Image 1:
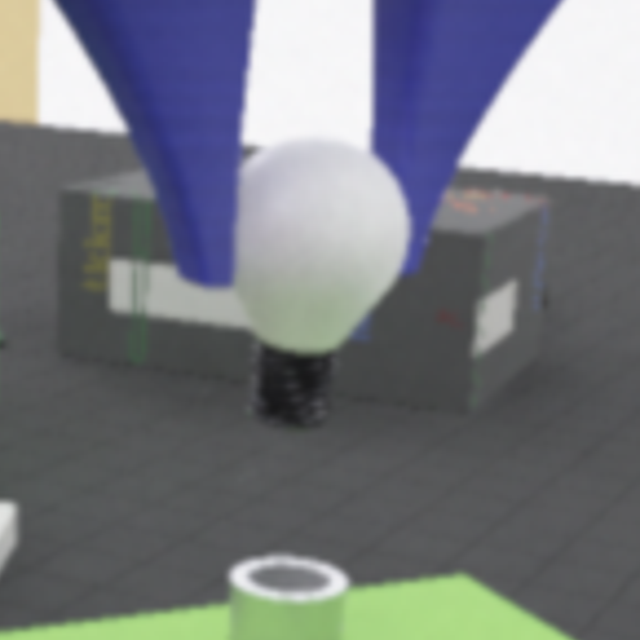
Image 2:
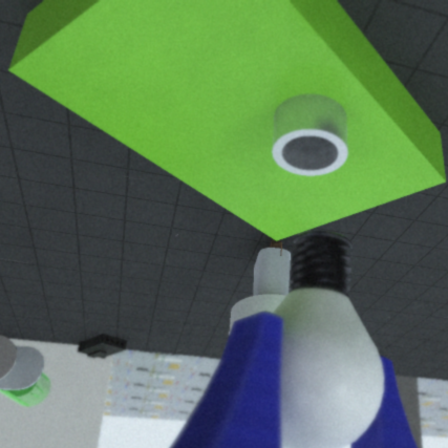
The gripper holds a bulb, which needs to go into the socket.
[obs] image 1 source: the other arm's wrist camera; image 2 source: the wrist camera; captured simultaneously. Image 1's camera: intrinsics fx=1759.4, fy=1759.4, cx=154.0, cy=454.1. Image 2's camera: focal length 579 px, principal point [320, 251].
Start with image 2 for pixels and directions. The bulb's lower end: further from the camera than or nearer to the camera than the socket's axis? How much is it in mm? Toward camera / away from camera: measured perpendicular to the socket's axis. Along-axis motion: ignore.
Nearer, 2.1 mm

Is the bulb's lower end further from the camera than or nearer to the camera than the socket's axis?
Nearer

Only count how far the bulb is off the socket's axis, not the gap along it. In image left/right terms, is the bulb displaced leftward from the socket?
No

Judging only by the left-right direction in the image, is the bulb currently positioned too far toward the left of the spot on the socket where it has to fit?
No

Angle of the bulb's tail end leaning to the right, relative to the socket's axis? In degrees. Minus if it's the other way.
-5

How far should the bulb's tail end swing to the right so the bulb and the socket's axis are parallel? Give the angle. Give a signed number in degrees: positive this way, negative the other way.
5
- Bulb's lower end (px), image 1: [286, 416]
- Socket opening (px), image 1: [289, 578]
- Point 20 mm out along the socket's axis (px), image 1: [297, 446]
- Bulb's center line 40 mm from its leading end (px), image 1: [324, 139]
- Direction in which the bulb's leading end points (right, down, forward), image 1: [-0.10, 0.92, 0.37]
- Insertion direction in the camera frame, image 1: [-0.04, 0.96, 0.28]
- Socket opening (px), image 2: [310, 153]
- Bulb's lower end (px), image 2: [323, 242]
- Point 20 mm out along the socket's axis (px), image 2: [309, 232]
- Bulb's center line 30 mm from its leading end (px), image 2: [309, 394]
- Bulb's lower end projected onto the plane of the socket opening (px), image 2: [323, 147]
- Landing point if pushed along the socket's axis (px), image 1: [277, 570]
